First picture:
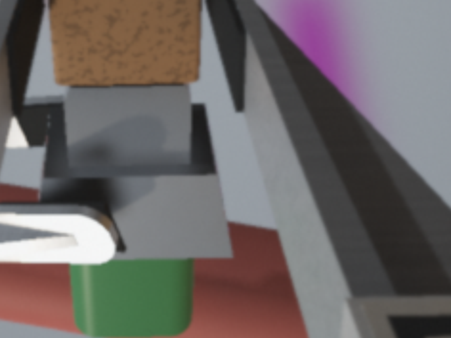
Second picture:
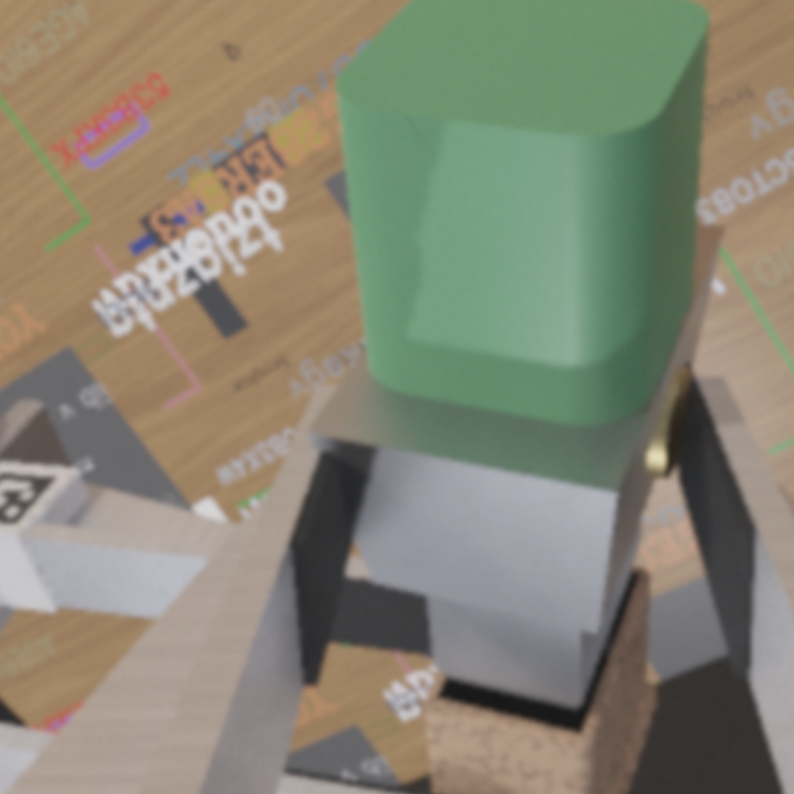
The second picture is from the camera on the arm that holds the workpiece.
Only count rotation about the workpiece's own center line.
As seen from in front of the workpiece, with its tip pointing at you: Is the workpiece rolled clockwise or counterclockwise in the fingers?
Counterclockwise
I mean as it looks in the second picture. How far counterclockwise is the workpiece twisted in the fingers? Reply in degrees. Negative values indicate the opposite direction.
-19
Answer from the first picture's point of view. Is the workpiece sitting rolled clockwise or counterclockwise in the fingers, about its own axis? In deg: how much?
Counterclockwise, 19°
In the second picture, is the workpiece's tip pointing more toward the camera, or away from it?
Away
